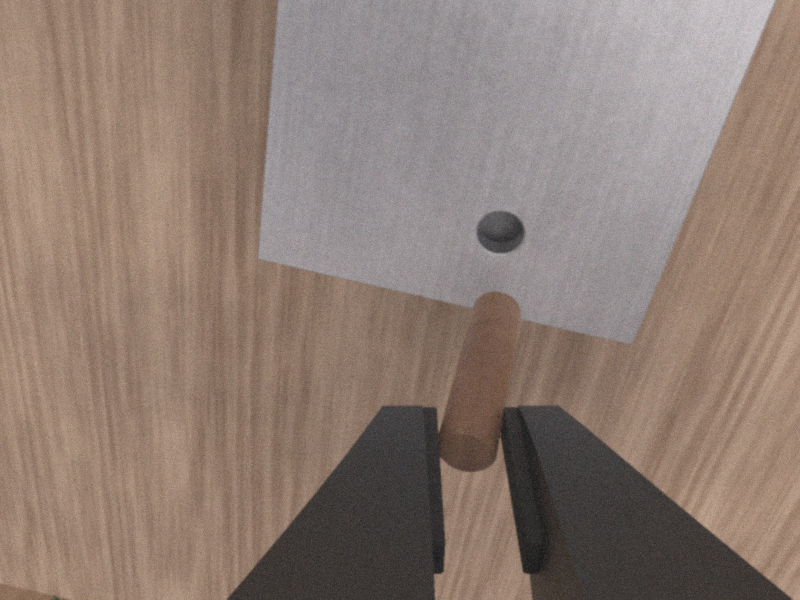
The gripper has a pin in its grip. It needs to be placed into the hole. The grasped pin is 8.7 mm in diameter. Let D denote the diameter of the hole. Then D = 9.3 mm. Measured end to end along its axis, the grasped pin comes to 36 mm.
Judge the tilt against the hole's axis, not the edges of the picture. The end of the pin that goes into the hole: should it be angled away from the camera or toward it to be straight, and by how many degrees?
Away from the camera, 2.4°

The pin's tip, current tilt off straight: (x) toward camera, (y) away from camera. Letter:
x

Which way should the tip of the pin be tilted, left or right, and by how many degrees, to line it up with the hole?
Left, 4.2 degrees

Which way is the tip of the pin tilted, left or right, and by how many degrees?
Right, 4.2 degrees

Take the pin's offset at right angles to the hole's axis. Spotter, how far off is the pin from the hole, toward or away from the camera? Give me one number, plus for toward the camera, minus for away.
-5.0 mm

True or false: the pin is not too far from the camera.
False

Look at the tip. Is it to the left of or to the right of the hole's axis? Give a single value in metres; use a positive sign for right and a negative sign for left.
0.0008

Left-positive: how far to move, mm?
0.8 mm
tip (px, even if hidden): (497, 309)
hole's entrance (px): (500, 233)
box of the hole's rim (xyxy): [476, 212, 523, 254]
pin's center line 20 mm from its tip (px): (481, 380)
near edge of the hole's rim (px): (502, 212)
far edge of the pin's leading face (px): (495, 326)
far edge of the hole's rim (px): (498, 254)
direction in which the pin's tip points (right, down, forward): [0.23, -0.54, 0.81]
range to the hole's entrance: 15.2 cm
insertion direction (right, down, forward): [0.15, -0.52, 0.84]
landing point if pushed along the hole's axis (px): (502, 256)
